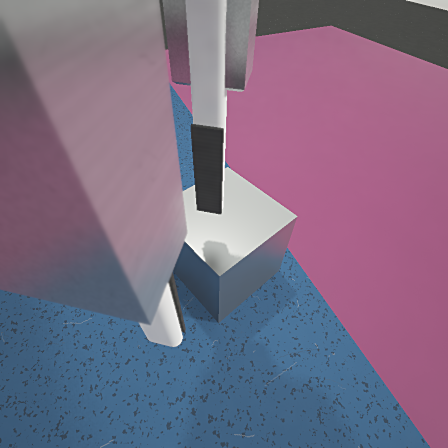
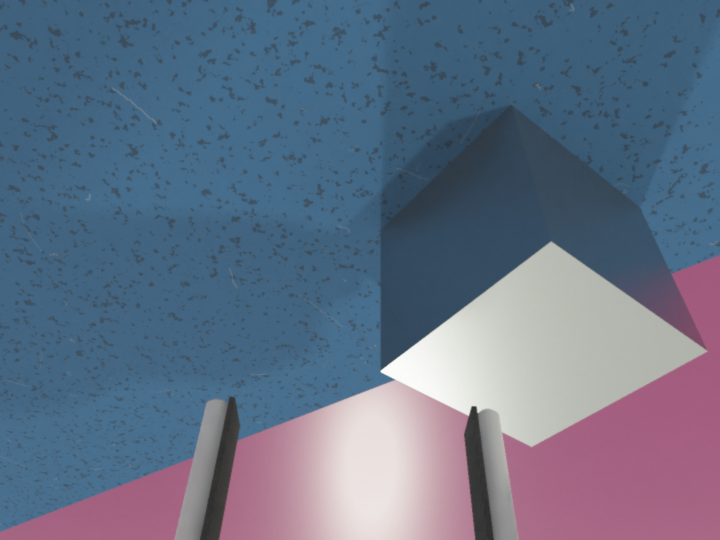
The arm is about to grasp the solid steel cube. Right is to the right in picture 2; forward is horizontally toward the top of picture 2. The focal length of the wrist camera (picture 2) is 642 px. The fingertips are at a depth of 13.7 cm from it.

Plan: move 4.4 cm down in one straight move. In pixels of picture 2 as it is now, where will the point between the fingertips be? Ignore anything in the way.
(358, 272)

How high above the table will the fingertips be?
2.9 cm

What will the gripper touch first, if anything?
The solid steel cube
